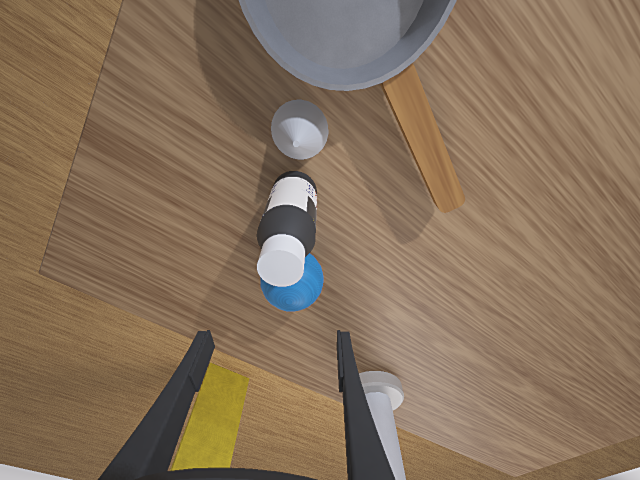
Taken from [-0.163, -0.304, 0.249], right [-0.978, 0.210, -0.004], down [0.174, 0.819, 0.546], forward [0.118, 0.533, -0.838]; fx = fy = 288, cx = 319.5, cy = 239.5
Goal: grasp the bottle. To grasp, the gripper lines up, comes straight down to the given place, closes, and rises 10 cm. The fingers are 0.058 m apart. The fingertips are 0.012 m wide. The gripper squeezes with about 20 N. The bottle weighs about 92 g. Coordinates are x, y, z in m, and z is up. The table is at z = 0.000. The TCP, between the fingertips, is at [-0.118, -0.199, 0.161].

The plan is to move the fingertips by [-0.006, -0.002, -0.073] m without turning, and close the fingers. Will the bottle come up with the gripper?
Yes.
